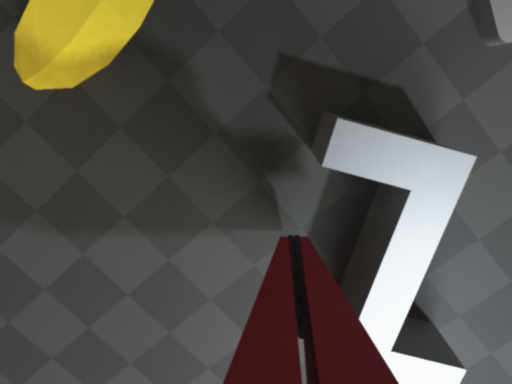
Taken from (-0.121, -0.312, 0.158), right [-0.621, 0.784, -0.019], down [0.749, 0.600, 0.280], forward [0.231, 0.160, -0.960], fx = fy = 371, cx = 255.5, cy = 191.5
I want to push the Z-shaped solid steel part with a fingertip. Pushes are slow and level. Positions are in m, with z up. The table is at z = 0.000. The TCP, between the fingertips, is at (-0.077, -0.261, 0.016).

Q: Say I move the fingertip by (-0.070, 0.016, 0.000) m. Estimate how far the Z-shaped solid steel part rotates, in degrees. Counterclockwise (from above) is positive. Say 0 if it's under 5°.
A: -28

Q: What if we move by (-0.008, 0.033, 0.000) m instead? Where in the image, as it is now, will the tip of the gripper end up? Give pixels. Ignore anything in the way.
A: (365, 278)
